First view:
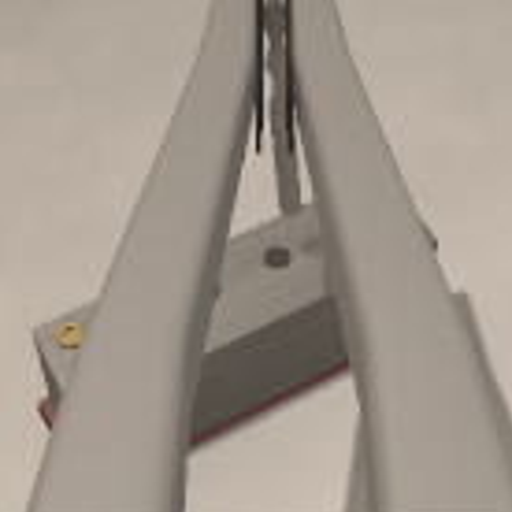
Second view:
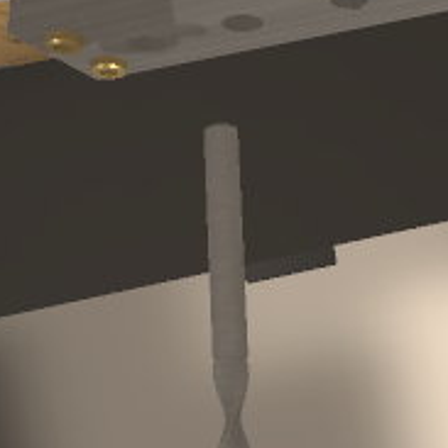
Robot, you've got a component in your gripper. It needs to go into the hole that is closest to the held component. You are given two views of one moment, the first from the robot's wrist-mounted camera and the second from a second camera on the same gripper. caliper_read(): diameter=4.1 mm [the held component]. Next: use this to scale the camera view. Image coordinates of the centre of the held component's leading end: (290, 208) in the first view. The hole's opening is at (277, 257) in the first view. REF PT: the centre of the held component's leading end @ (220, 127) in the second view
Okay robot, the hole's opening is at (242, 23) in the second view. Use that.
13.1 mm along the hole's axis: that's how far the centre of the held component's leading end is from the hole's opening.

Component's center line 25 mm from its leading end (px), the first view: (282, 121)
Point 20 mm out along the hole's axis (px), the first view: (276, 194)
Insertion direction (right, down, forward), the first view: [0.02, 0.66, 0.75]
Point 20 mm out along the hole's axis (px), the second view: (240, 177)
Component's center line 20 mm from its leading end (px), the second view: (227, 290)
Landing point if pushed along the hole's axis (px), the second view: (222, 29)
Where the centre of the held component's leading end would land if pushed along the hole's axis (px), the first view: (290, 248)
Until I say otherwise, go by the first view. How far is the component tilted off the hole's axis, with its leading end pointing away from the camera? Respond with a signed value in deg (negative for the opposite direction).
0
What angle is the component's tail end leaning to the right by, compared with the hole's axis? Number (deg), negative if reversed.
-3
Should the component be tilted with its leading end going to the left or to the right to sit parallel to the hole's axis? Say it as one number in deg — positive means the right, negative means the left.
-3
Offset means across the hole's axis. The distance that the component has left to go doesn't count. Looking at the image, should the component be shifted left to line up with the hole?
Yes
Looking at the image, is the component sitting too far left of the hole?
No
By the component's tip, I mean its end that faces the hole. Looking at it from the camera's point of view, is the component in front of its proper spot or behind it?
behind
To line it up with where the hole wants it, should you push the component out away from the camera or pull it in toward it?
Pull in
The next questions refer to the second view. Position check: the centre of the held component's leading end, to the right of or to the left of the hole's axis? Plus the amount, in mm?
Left, 2.5 mm
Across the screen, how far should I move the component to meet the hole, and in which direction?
2.5 mm to the right
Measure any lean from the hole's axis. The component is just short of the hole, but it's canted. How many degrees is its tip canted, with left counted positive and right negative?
+3°
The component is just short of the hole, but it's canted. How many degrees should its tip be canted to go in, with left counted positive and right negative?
-3°
